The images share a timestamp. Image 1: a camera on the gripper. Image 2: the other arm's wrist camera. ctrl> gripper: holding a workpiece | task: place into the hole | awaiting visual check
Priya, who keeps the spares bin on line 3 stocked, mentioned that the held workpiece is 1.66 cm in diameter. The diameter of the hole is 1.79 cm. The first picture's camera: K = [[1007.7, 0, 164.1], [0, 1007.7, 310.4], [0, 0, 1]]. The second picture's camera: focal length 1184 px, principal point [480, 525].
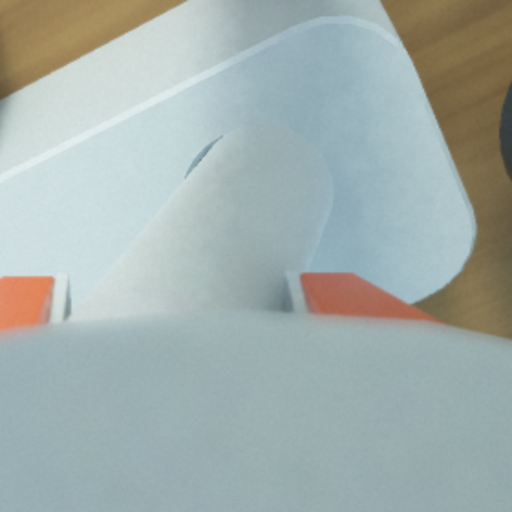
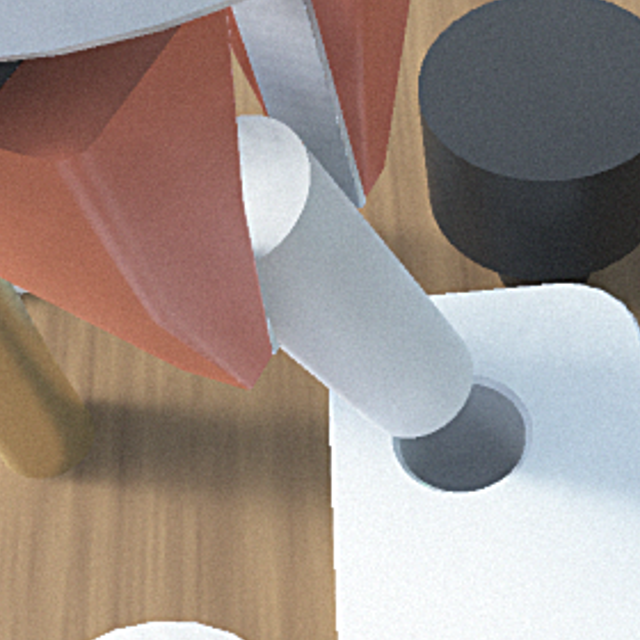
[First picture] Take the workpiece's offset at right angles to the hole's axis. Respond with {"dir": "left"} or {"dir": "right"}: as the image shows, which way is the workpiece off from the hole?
{"dir": "right"}
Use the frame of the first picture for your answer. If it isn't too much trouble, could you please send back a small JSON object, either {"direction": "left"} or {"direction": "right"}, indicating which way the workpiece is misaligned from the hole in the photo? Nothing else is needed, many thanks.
{"direction": "right"}
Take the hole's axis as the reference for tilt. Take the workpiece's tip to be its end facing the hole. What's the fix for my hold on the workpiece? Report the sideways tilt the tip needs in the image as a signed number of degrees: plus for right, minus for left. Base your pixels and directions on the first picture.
-14°
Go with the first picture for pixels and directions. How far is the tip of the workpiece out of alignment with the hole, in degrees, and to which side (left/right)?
14 degrees, right
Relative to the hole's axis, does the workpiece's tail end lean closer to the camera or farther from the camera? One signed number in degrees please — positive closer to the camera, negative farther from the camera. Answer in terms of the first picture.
14
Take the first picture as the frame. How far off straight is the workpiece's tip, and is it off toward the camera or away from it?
14°, away from the camera
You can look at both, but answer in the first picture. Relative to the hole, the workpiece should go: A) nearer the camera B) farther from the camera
B
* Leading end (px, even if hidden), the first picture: [266, 188]
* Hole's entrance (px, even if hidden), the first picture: [256, 194]
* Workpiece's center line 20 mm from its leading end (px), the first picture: [231, 246]
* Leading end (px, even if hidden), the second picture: [417, 381]
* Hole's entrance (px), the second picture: [462, 433]
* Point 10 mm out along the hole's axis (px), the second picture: [458, 393]
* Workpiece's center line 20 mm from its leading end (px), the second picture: [357, 320]
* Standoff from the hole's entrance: 9.2 mm
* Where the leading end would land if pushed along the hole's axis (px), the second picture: [422, 417]
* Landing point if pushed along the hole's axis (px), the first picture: [260, 153]
